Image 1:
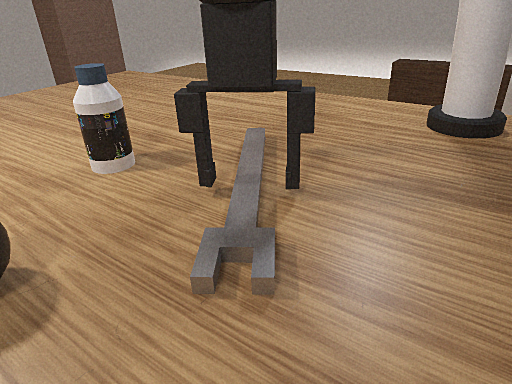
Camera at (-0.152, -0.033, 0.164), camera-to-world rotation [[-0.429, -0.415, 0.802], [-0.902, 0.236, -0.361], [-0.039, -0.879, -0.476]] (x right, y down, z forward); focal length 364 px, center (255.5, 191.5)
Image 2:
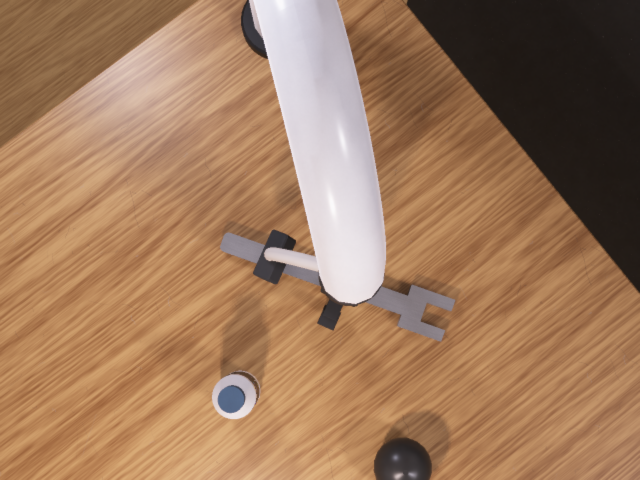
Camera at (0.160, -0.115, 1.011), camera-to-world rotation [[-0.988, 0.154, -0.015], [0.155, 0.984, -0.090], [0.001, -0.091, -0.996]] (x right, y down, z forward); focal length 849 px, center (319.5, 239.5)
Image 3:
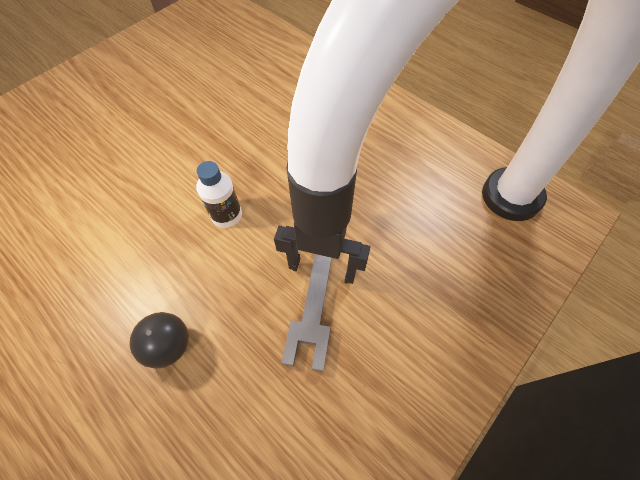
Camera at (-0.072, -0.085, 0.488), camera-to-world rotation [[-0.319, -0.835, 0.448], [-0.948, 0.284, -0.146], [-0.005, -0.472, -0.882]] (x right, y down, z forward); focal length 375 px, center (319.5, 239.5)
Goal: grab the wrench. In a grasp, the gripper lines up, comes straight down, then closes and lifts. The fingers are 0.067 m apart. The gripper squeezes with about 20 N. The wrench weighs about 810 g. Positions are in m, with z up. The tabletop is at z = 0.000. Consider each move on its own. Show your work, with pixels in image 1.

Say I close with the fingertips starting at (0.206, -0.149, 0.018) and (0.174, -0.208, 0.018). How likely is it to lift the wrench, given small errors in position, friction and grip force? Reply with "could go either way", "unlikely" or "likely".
Open fingertips: (216, 148) and (278, 147)
Their height above the table: 0.018 m
Way in: clear.
Between the pads: nothing. They close 0.004 m short of it.
Answer: unlikely

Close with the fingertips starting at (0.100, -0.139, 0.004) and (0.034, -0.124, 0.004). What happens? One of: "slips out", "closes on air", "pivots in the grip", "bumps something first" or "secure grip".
Open fingertips: (248, 204) and (267, 250)
Their height above the table: 0.004 m
Way in: a finger hits the wrench at (257, 191).
Answer: bumps something first

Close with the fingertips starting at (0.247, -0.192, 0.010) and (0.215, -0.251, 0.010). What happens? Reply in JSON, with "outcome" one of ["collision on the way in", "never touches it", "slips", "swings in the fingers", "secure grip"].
Open fingertips: (238, 137) and (292, 136)
Their height above the table: 0.010 m
Way in: clear.
The fingers overlap it by 0.004 m from their tips.
Width at the pads: 0.024 m
Once gripped, the pads press on it head-on.
Weight: about 810 g
Center of mass: (247, 188), 0.130 m horizontally from the middle of where it's gripped
That's more twist than the pads can resist.
Answer: {"outcome": "swings in the fingers"}

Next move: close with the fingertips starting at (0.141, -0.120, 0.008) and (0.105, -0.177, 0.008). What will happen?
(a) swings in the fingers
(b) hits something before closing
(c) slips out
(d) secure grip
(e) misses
Open fingertips: (212, 186) and (283, 188)
Their height above the table: 0.008 m
Way in: clear.
The fingers overlap it by 0.006 m from their tips.
Width at the pads: 0.024 m
Once gripped, the pads press on it about 5° from head-on.
Weight: about 810 g
Center of mass: (247, 188), 0.000 m horizontally from the middle of where it's gripped
The pads can hold that.
Answer: d
